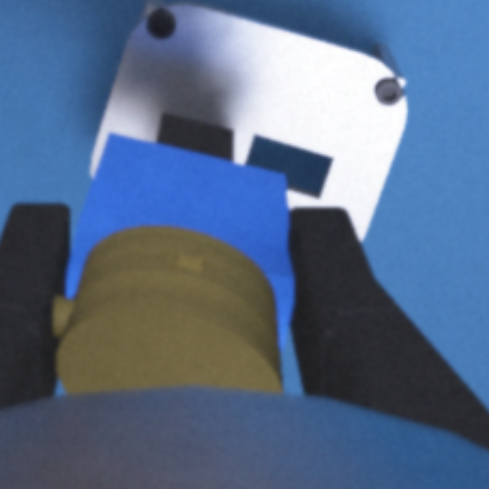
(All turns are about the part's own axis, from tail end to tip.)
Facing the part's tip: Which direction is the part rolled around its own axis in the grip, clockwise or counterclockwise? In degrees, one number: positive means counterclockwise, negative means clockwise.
12

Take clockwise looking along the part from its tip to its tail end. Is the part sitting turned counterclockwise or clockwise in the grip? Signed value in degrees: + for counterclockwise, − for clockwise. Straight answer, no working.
12

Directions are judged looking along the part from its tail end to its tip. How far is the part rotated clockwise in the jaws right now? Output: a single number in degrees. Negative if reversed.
12
